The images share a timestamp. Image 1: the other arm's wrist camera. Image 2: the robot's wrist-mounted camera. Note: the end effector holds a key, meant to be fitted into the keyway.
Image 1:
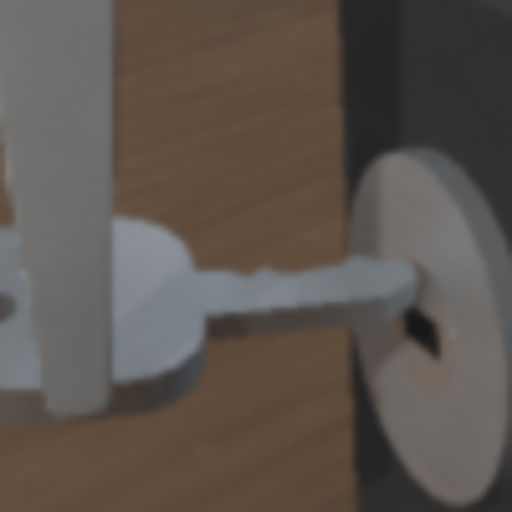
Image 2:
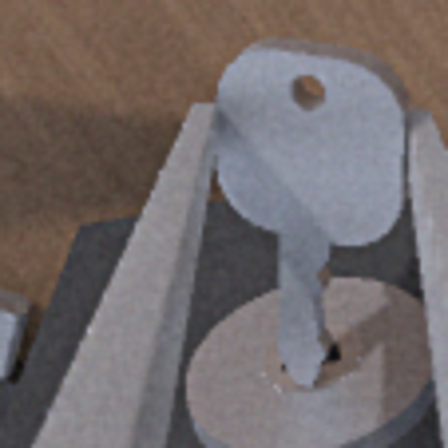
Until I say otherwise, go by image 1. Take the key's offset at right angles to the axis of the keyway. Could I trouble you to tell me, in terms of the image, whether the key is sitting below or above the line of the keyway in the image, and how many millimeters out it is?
Above, 4.0 mm

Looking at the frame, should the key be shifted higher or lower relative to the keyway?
Lower

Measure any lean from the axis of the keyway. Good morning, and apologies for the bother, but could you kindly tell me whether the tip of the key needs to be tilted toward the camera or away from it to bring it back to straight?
Away

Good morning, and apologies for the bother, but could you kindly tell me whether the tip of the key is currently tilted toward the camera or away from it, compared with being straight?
Toward

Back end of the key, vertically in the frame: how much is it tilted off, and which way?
6°, up

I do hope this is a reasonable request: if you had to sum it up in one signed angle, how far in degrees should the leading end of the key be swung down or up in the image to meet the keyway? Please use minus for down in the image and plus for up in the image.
+6°

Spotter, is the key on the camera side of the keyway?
Yes
